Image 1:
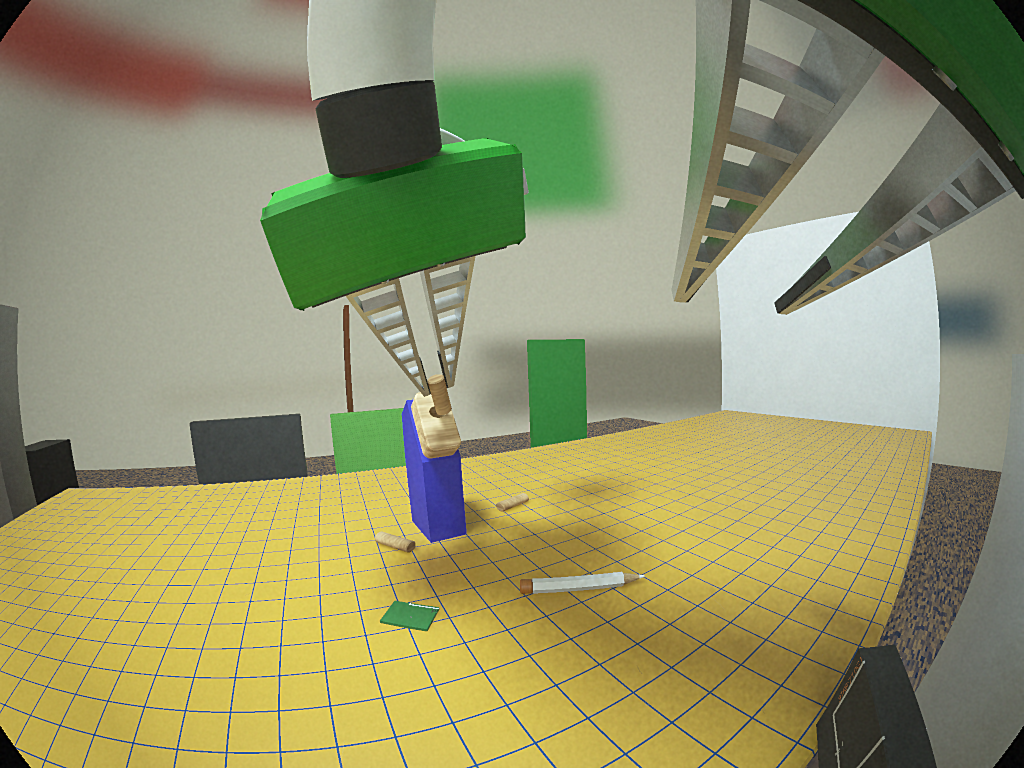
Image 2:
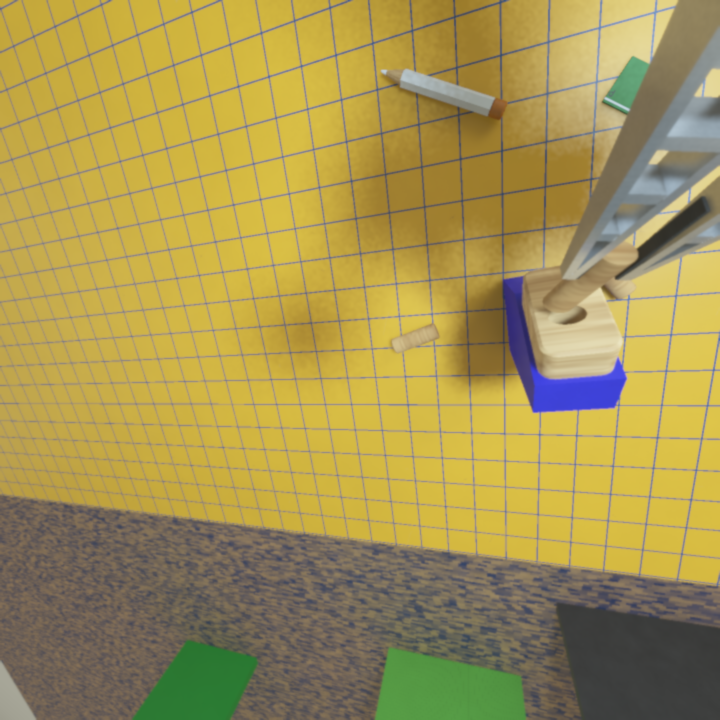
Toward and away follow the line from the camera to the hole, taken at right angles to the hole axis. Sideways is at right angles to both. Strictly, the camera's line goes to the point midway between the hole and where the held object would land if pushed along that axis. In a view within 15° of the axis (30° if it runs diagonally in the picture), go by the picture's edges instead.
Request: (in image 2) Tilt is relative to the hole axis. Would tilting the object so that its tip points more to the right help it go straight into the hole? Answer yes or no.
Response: yes

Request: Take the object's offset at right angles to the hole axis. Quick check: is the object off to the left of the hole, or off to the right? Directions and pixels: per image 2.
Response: It's off to the left.

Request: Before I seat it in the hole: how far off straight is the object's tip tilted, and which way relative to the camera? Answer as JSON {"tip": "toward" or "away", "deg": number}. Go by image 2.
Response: {"tip": "away", "deg": 12}

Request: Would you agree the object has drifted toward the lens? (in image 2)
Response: No
